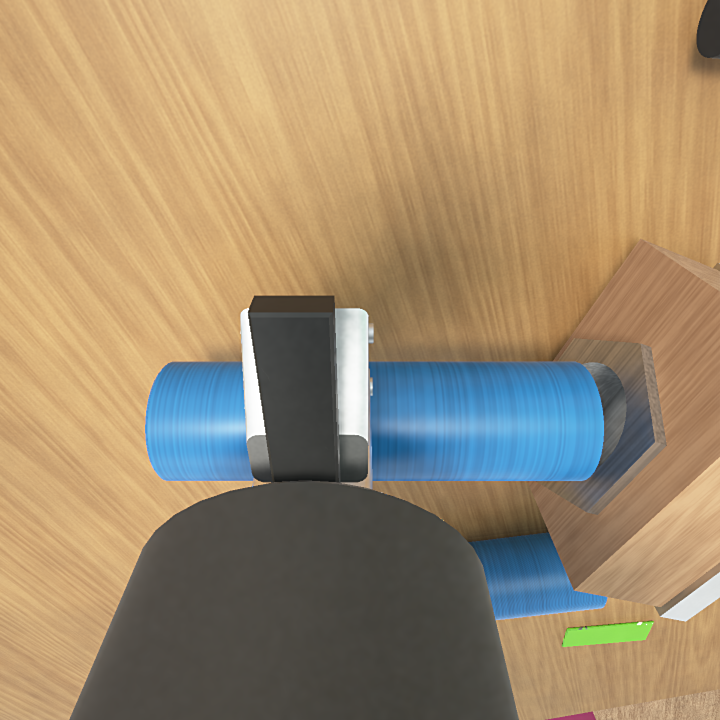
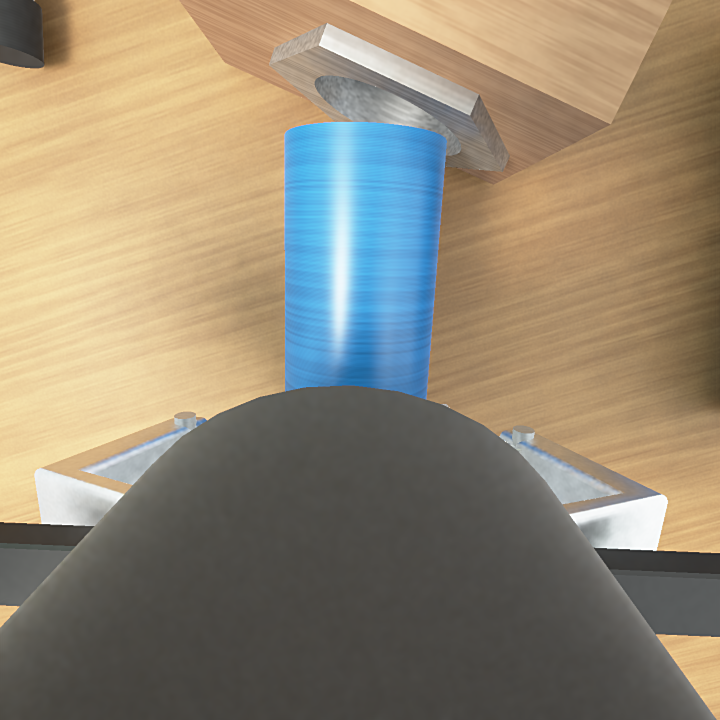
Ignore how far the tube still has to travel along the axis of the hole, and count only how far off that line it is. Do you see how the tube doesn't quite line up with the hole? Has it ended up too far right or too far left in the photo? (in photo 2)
It's ended up too far left.
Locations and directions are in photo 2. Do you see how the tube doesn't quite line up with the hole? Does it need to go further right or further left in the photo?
It needs to go further right.
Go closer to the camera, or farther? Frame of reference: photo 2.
Farther.
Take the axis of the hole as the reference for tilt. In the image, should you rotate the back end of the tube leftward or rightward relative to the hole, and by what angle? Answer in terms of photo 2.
Leftward, 21°
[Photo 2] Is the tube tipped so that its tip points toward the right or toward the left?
Its tip points toward the left.
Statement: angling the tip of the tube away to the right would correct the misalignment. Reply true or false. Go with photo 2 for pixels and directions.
true
